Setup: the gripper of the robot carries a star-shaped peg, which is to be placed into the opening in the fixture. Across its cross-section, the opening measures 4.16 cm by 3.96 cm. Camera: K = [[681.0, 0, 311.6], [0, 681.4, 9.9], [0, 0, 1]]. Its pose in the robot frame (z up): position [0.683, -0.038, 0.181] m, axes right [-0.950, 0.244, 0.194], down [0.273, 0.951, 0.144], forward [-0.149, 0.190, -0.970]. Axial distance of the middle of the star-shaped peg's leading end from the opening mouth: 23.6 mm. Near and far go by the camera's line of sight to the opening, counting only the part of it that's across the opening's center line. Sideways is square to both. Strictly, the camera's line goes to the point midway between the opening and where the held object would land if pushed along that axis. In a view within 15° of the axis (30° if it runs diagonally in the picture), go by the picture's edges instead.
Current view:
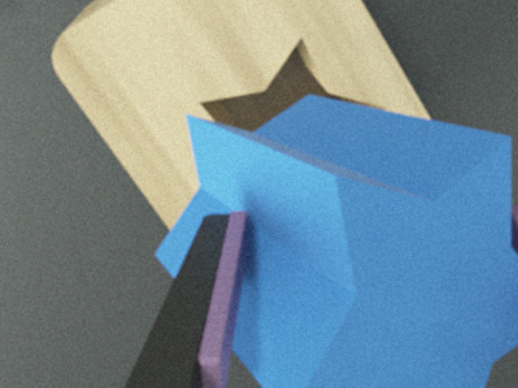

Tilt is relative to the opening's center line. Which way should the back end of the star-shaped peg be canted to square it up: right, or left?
It should be canted left.
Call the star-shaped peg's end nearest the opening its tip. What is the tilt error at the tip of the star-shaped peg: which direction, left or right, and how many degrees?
Left, 18°
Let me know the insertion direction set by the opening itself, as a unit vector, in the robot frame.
[0.00, 0.00, -1.00]
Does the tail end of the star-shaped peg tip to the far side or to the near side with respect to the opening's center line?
Near side
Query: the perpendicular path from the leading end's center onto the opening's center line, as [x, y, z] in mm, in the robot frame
[-10.8, 0.3, 0.0]
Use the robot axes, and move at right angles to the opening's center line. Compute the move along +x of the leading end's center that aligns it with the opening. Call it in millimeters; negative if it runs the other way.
-10.8
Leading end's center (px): (257, 193)
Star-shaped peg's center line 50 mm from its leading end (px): (421, 289)
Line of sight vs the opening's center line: 21°
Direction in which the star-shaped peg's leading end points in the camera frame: [-0.45, 0.02, 0.89]
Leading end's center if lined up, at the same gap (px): (314, 176)
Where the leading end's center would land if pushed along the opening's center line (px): (244, 149)
